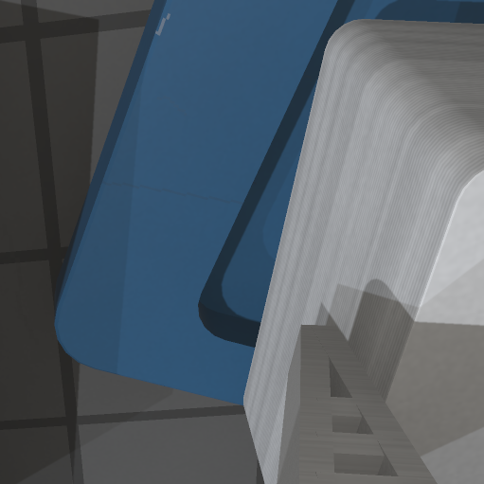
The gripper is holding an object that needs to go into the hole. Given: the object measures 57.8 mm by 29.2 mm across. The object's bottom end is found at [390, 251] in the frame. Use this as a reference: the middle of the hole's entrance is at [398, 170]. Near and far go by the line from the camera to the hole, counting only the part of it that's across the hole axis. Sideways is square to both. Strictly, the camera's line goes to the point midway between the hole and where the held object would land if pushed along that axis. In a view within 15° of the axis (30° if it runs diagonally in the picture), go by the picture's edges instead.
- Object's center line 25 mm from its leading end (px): [460, 358]
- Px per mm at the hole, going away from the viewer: 6.4
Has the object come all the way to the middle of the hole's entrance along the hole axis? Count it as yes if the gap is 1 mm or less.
No
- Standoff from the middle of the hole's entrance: 9.6 mm
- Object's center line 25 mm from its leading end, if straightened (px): [462, 360]
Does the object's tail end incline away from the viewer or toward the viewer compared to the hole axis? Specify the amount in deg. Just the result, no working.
Toward, 1°
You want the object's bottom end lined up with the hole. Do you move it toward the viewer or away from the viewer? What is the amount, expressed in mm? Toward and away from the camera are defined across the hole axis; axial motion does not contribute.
Toward, 3.9 mm
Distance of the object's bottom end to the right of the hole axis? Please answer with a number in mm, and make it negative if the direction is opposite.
-6.5
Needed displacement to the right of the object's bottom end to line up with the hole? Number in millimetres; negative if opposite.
6.5
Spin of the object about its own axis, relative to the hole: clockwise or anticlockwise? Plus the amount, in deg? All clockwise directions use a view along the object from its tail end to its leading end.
Anticlockwise, 13°
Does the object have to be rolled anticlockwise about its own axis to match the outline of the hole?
No
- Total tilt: 1°
